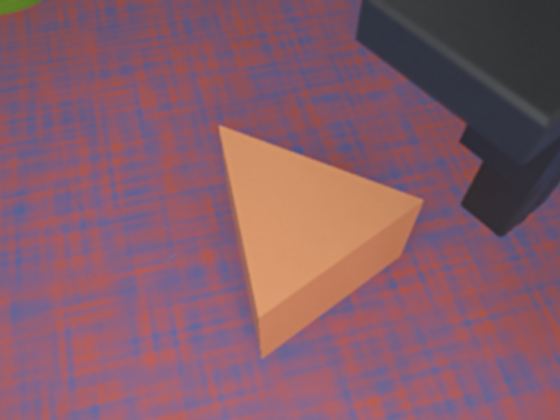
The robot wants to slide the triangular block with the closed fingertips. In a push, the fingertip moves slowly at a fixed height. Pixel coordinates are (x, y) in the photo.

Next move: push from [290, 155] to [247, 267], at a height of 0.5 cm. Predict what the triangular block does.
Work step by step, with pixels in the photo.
In the photo, it goes mostly down.
The center of mass is at [297, 238]. Projected to the push's height, it's at [296, 256].
The push's line passes left of the center of mass.
Pushing down, left of the center of mass, turns it counterclockwise.
Answer: It slides, and turns counterclockwise by about 60° (seen from above).
